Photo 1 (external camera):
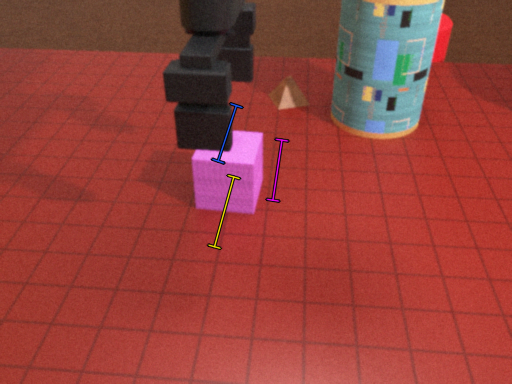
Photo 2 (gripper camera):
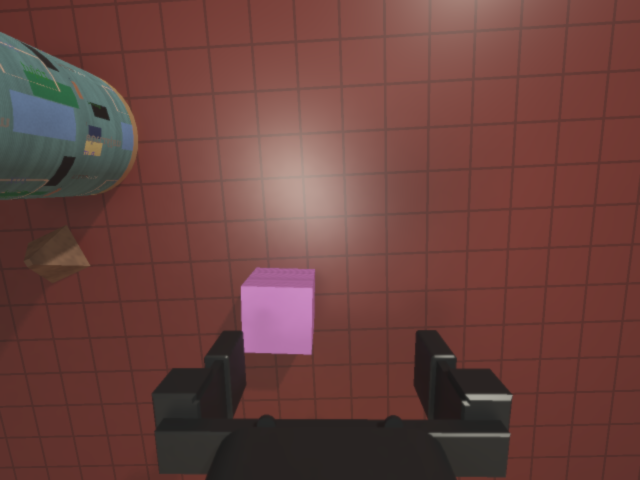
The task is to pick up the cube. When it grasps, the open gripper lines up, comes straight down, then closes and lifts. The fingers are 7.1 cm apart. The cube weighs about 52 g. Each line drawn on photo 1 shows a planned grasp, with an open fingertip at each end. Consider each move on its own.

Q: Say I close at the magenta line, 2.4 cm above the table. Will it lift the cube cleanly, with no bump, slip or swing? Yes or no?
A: No

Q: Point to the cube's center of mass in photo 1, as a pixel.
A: (229, 170)

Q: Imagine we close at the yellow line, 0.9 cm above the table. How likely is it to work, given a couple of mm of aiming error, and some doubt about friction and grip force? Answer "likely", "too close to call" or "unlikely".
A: unlikely
